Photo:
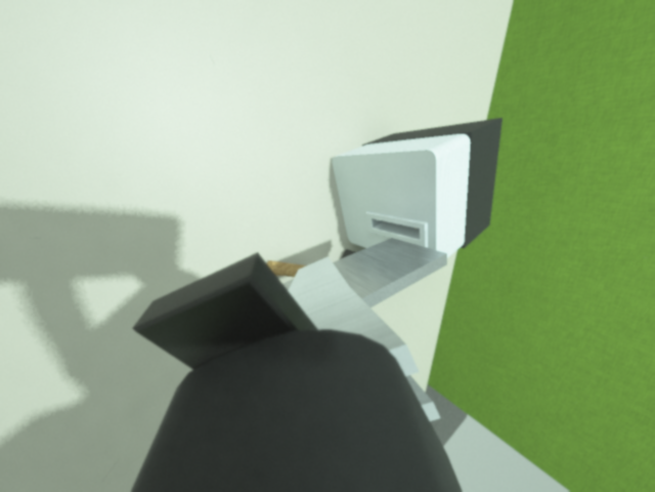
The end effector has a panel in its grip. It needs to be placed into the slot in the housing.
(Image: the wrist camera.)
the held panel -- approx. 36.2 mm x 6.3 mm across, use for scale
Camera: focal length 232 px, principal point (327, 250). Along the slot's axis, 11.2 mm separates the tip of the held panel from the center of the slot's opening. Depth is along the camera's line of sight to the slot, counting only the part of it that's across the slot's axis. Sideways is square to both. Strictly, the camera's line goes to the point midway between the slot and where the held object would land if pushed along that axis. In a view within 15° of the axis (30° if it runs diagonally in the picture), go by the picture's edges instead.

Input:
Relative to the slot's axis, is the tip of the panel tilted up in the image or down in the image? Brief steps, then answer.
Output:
Tip at (416, 249)
30 mm back along its center line: (375, 269)
If it were straight, that would be at (380, 277)
The difference has a component of 9.6 px up in the image
At about 2.07 px/mm, that's 9.6 / 2.07 = 4.6 mm
Its rear end leans asin(4.6 / 30) = 9° that way, so its tip points down in the image
Answer: Down

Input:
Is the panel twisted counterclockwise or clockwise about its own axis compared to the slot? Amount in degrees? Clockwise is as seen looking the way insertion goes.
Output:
Counterclockwise, 3°

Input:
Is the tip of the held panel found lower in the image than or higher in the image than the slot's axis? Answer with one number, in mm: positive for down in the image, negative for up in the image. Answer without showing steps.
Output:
18.1

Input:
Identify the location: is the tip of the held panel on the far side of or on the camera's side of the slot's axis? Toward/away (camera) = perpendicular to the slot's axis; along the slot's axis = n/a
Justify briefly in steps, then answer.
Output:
Tip at (416, 249), slot at (393, 228)
Gap along the axis ≈ 11.2 mm
Pushed straight in, it lands at (428, 240)
Its miss has a component of 20.1 px towards the camera
Scale that way ≈ 1.23 px/mm
Offset = 20.1 / 1.23 = 16.3 mm
Answer: Camera's side

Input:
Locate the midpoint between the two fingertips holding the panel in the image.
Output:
(327, 285)

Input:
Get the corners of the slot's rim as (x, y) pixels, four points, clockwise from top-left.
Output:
(370, 218), (418, 229), (419, 240), (372, 228)

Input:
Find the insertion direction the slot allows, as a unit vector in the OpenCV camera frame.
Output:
[0.77, -0.46, 0.45]

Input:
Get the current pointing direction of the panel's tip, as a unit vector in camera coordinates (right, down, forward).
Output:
[0.84, -0.33, 0.42]

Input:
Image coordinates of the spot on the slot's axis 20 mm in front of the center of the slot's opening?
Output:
(372, 242)
